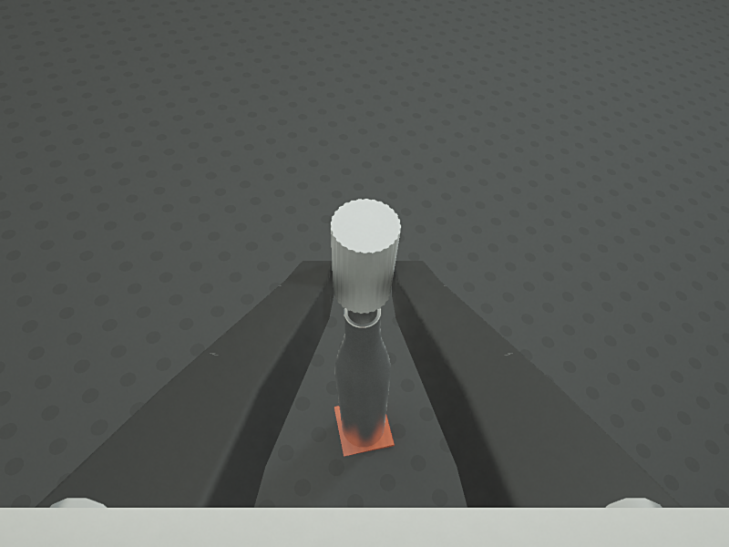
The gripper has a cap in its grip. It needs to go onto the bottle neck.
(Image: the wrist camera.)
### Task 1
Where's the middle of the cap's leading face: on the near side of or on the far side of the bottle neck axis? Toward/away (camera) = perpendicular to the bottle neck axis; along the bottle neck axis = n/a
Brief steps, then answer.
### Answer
Leading end at [361, 288], bottle neck at [362, 311]
Gap along the axis ≈ 12.9 mm
Pushed straight on, it lands at [362, 309]
Its miss has a component of 2.0 px to the far side
Scale that way ≈ 2.59 px/mm
Offset = 2.0 / 2.59 = 0.8 mm
So: Far side
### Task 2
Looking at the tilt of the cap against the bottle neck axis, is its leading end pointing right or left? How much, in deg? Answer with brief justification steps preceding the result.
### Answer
Leading end at [361, 288]
30 mm back along its center line: [365, 226]
If it were straight, that would be at [361, 224]
The difference has a component of 4.3 px right
At about 3.86 px/mm, that's 4.3 / 3.86 = 1.1 mm
Its rear end leans asin(1.1 / 30) = 2° that way, so its leading end points left
So: 2° left
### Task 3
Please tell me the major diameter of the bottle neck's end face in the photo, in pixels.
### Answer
37
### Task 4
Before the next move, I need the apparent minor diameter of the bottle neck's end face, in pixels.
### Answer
32
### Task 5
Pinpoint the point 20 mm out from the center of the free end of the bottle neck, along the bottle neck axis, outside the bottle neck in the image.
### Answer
[362, 277]
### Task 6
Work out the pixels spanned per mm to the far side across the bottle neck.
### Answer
2.6
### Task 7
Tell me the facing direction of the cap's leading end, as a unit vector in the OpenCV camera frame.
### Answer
[-0.04, 0.56, 0.83]
